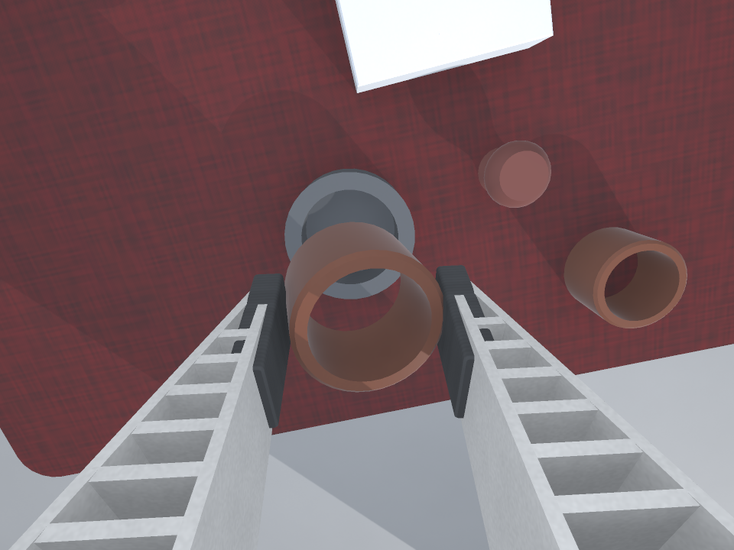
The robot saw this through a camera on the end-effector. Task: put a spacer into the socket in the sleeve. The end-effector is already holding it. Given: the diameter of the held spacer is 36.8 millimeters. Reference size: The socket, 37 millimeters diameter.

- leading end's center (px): (351, 285)
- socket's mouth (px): (350, 238)
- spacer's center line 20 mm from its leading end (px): (366, 318)
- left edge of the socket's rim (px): (301, 239)
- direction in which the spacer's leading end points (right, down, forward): [-0.22, -0.37, 0.90]
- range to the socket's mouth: 15.9 cm
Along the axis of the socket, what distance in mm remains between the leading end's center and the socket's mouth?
Hard to tell from nearly end-on: roughly 38 to 55 mm. A look from the side would help.
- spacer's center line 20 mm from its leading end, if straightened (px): (350, 314)
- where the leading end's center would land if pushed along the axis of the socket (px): (351, 246)
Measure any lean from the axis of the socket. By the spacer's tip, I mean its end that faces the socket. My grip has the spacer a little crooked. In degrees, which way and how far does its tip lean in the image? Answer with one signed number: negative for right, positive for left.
11°
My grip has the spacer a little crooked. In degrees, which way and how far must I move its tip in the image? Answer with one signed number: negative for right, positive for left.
-11°
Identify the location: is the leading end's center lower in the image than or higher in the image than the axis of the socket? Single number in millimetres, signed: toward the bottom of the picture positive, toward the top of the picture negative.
3.0
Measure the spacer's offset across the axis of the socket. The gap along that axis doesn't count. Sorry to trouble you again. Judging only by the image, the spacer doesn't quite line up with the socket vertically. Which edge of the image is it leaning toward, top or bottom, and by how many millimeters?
Bottom, 3.0 mm
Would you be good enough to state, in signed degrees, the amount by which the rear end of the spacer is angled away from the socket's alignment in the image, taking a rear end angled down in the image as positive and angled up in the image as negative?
+4°
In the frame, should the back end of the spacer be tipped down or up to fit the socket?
up
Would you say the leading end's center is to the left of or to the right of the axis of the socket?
right
